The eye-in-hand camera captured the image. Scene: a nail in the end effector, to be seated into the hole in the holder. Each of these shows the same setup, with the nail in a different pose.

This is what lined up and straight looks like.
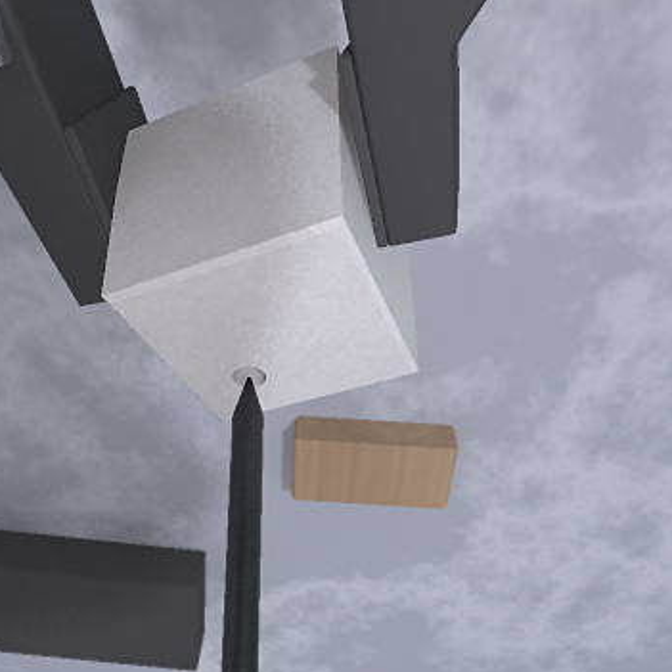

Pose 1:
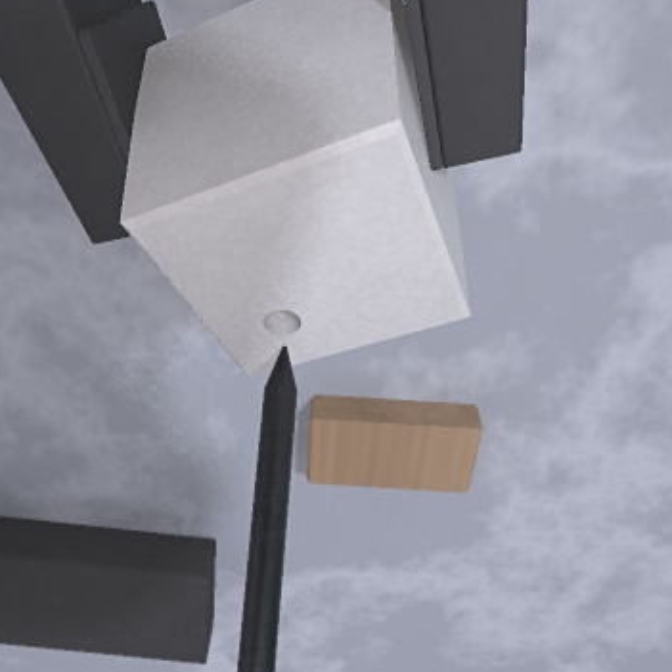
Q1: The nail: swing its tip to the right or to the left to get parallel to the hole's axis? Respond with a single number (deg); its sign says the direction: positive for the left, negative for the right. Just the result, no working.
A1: 4
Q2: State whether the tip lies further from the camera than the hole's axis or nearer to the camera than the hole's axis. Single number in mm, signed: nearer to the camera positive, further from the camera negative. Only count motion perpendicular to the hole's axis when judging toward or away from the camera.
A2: -3.5
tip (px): [284, 347]
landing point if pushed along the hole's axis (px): [284, 345]
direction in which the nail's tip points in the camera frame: [0.06, -0.94, 0.32]
